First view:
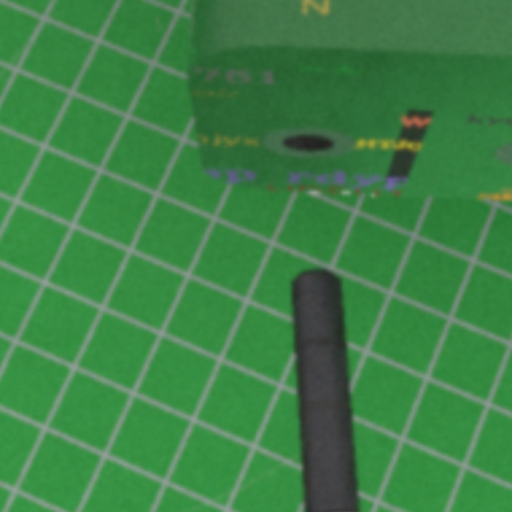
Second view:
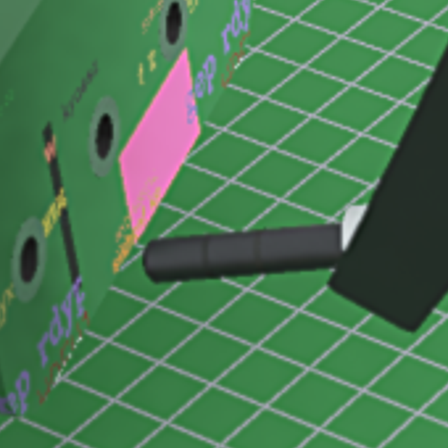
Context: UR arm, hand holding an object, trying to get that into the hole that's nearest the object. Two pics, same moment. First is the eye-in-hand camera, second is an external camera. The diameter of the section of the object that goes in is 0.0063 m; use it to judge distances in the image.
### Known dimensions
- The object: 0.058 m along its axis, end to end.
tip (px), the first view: (315, 274)
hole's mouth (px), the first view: (308, 143)
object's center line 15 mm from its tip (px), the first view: (324, 394)
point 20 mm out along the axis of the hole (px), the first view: (302, 298)
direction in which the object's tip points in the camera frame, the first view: [-0.05, -0.91, 0.42]
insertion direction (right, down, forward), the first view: [0.04, -0.96, 0.28]
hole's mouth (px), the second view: (28, 259)
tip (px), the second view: (148, 261)
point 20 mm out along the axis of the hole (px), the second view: (164, 273)
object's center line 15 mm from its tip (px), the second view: (251, 253)
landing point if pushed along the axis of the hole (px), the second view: (32, 250)
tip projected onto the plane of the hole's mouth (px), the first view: (320, 142)
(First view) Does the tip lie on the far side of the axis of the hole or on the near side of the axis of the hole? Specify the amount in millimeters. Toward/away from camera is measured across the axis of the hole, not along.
0 mm
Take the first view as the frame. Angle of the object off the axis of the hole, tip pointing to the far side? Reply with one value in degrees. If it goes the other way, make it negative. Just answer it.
8
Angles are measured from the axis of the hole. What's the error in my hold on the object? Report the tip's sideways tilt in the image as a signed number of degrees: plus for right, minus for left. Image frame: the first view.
-6°
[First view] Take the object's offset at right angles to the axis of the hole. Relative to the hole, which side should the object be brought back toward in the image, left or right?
Left
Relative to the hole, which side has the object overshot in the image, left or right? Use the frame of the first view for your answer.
Right
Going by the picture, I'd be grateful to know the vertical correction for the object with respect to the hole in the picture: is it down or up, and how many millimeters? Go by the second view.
Down, 1 mm
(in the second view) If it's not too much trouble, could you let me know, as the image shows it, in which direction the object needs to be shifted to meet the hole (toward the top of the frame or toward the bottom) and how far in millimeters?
Toward the bottom of the frame, 1 mm
